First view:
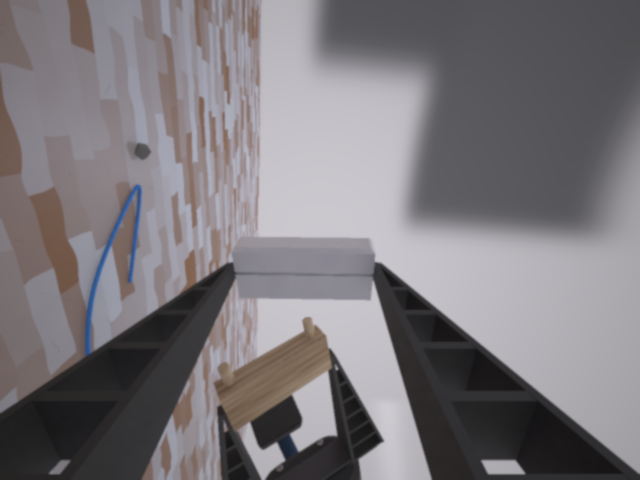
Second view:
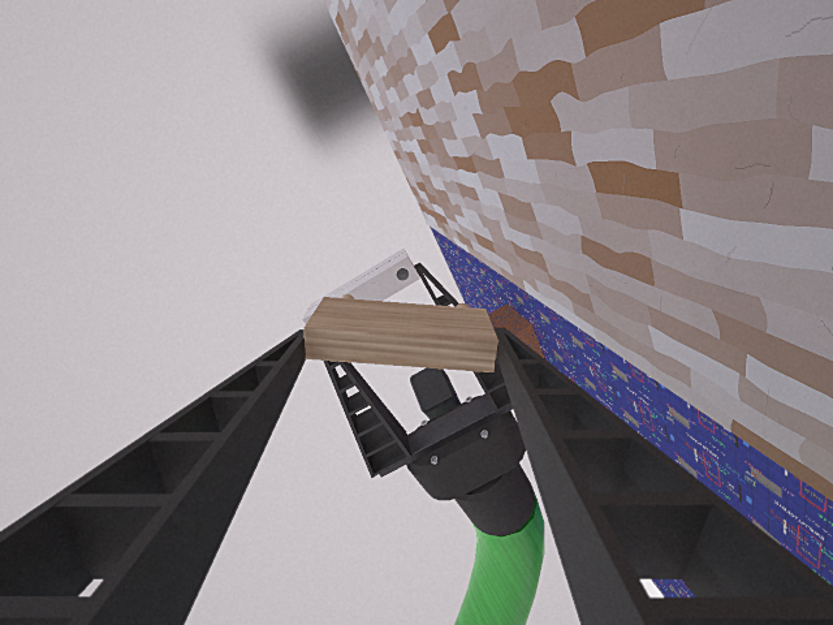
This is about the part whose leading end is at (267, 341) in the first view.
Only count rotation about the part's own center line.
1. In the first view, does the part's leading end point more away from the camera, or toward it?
Toward
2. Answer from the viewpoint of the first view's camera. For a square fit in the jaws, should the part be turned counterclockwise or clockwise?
Clockwise
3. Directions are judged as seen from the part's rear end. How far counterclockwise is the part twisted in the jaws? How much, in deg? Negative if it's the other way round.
-5.3
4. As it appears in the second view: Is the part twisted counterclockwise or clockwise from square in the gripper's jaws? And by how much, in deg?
5.3° clockwise
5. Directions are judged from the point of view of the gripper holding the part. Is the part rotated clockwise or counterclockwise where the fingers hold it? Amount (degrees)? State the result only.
5.3° clockwise
